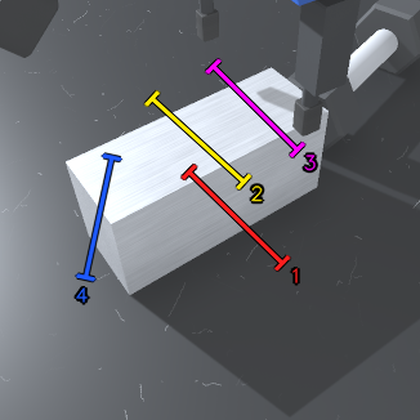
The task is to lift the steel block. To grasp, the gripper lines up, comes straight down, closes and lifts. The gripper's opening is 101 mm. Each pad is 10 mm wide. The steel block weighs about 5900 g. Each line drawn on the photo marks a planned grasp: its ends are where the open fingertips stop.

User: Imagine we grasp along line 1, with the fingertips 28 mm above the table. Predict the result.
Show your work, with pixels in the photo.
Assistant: Open fingertips: (189, 172) and (282, 263)
Way in: a finger hits the steel block at (190, 118).
Answer: A finger hits the steel block on the way in.
